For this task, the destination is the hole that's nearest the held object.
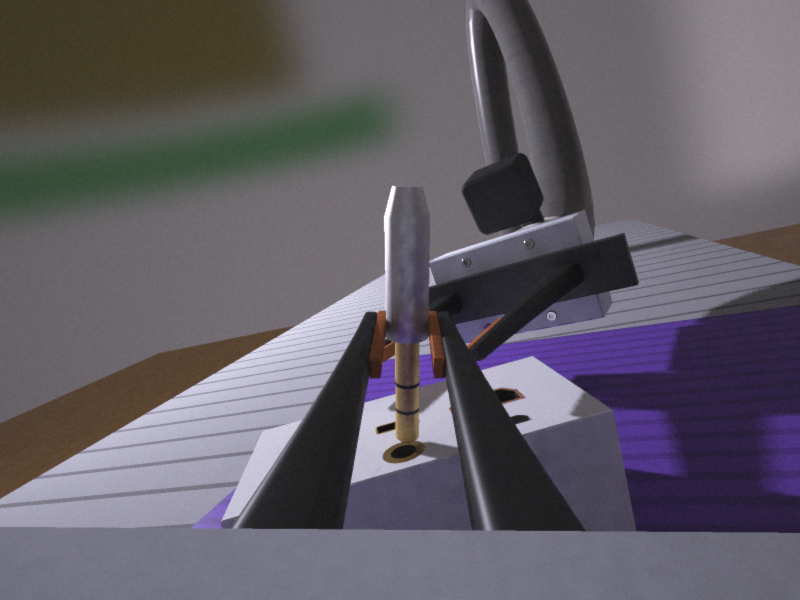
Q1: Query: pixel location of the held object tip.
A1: (407, 438)
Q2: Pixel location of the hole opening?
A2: (403, 451)
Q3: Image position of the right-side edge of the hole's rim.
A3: (416, 447)
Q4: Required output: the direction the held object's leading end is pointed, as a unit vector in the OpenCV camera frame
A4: [0.00, 0.96, 0.28]
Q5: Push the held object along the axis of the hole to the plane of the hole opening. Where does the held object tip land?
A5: (408, 444)
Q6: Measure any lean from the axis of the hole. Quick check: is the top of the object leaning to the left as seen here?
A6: No.
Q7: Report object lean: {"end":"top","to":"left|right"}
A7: {"end":"top","to":"right"}
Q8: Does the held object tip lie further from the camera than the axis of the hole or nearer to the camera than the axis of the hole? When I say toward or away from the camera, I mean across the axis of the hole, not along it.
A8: further
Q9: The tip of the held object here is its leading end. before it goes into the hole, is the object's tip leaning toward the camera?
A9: no
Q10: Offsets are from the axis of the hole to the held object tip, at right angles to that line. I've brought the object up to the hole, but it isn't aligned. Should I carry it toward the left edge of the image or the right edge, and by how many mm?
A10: The left edge, 1.8 mm
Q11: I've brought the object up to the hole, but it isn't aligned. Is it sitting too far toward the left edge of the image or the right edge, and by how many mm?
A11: The right edge, 1.8 mm
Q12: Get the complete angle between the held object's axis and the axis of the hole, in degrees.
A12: 15.7°
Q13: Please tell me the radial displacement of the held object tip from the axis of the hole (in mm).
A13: 3.9 mm
